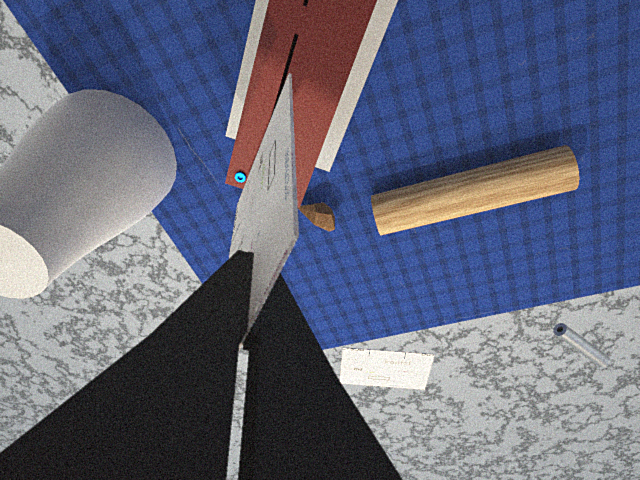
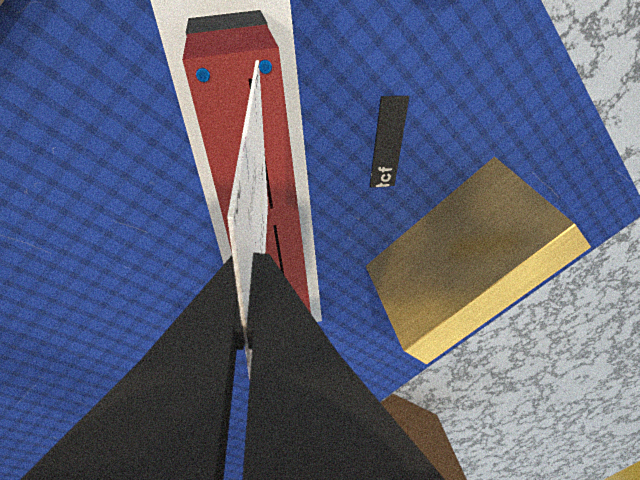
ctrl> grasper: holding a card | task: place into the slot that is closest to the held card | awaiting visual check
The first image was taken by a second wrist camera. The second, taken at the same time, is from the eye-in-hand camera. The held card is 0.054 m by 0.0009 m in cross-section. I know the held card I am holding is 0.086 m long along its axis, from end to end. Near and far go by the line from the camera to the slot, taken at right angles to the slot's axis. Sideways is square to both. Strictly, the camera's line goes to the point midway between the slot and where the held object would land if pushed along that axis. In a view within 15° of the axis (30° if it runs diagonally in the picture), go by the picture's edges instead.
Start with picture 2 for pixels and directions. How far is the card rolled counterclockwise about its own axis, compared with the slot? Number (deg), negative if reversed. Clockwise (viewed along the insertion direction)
-5
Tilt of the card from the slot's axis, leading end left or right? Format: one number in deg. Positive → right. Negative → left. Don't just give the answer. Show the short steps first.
Leading end at (262, 140)
50 mm back along its center line: (254, 223)
If it were straight, that would be at (281, 219)
The difference has a component of 26.7 px left
At about 3.86 px/mm, that's 26.7 / 3.86 = 6.9 mm
Its rear end leans asin(6.9 / 50) = 8° that way, so its leading end points right
Answer: 8
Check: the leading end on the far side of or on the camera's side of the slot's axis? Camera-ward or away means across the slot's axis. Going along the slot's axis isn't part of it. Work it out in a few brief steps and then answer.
Picture 2: leading end at (262, 140), slot at (262, 150)
Picture 1: leading end at (261, 145), slot at (274, 110)
Let g be the gap along the axis, d the offset away from picture 2's camera, and s the offset to the right in picture 2
s ≈ 0.9 mm
In picture 2 it looks -3.2 mm out along the axis: 0.43 g + 0.9 d - 0.01 s = -3.2
In picture 1 it looks 12.7 mm out along the axis: 0.36 g - 0.91 d + 0.18 s = 12.7
Solving: g = 11.7 mm, d = -9.1 mm
Answer: Camera's side
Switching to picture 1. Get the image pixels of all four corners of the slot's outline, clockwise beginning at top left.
(293, 36), (297, 37), (258, 172), (255, 171)
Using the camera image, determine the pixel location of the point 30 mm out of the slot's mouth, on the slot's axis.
(259, 143)
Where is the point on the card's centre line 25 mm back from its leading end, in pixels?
(258, 180)
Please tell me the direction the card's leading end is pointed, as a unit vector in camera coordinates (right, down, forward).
[-0.07, -0.61, 0.79]
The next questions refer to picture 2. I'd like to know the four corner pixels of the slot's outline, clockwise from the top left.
(248, 81), (252, 80), (273, 206), (269, 207)
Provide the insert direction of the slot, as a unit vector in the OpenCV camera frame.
[-0.20, -0.59, 0.78]
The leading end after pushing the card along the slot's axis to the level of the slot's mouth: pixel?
(259, 127)
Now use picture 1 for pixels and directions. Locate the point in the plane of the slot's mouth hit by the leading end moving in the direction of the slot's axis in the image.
(267, 132)
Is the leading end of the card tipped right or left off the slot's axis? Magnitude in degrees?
8° left
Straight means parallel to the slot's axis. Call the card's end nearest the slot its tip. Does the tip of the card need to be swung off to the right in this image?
Yes.
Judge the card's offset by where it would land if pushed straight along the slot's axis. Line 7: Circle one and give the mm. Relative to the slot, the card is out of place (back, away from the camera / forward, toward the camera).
Back, away from the camera, 9.1 mm
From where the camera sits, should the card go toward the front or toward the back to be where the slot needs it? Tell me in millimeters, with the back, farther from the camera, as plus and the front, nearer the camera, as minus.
-9.1 mm
